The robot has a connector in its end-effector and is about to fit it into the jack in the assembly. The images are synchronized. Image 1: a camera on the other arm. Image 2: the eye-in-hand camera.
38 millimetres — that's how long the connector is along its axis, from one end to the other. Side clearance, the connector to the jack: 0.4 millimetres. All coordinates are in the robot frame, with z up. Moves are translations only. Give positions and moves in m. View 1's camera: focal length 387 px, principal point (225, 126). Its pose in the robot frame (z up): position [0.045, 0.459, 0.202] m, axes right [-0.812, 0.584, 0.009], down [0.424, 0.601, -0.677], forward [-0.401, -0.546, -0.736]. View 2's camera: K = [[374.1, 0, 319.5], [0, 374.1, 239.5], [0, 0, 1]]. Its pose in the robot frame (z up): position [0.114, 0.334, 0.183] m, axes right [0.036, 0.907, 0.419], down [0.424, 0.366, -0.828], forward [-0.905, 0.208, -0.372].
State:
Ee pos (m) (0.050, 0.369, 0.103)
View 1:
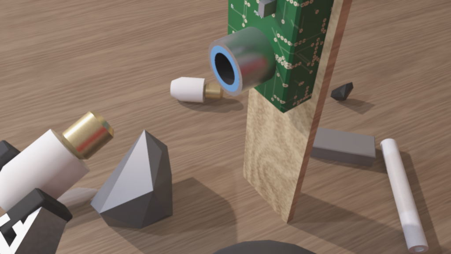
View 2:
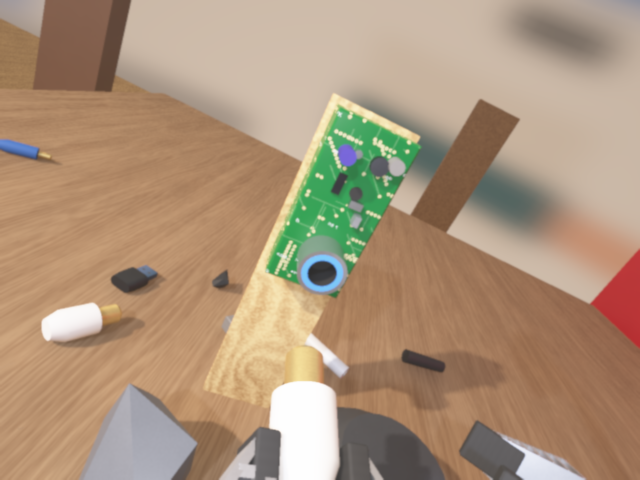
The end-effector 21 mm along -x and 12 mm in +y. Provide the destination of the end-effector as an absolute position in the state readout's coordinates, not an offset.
(0.029, 0.381, 0.103)

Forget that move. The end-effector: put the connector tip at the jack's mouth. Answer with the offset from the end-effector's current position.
(-0.043, 0.006, 0.005)
